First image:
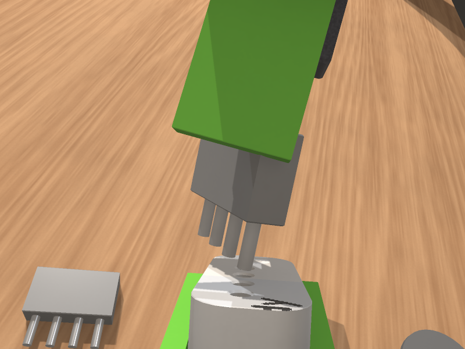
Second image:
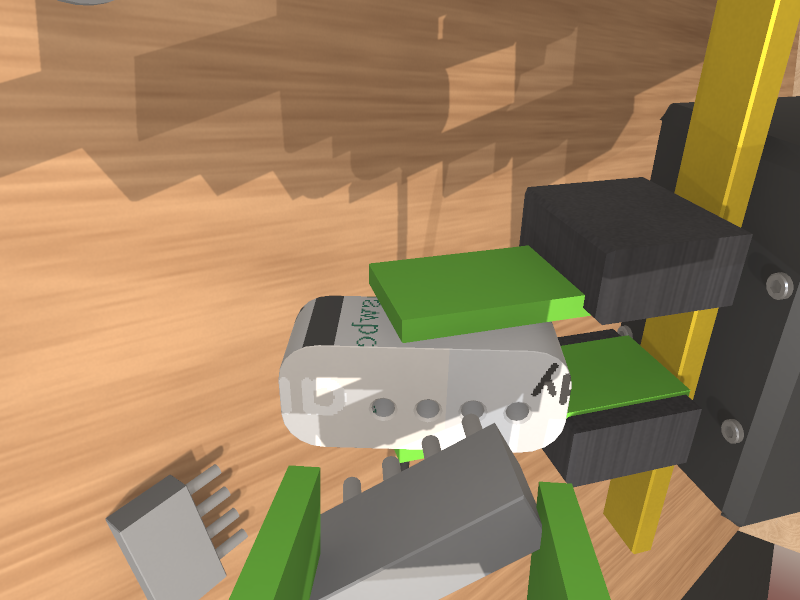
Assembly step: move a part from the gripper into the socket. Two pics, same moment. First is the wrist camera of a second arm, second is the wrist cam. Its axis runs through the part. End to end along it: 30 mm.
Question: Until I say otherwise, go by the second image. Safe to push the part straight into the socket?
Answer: Not yet. Tilt the part's tail end 6° to the left and 9° away from the viewer, pivoting on its leading end. Turn it 30° clockwise, as seen from its tail end. Move the part 7.2 mm to the right and 5.3 mm toward the viewer. Then slide it straight in.
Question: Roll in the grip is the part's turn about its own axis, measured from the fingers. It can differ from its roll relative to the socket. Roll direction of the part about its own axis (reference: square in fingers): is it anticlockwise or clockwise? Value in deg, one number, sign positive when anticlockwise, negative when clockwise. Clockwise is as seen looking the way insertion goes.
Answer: 31
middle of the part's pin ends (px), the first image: x=221, y=249
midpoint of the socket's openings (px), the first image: x=243, y=278
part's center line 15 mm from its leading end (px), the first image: x=234, y=188
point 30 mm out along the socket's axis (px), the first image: x=250, y=142
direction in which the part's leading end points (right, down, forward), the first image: [-0.21, 0.98, 0.06]
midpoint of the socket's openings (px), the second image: x=450, y=411
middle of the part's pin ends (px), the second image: x=410, y=453
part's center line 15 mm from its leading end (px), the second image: x=418, y=506
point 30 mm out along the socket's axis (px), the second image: x=459, y=546
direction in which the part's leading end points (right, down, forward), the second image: [-0.07, -0.34, 0.94]
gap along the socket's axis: 4.9 mm
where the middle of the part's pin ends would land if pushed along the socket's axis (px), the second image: x=410, y=435
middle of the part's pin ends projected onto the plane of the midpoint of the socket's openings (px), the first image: x=220, y=270
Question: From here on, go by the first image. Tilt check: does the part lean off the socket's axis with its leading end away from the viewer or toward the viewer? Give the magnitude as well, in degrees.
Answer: 6° away
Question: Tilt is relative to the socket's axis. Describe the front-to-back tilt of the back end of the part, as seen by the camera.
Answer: Leaning toward the camera
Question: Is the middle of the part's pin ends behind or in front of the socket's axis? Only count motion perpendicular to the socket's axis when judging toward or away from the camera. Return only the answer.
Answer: behind
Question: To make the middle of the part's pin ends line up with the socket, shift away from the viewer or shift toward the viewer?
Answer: toward
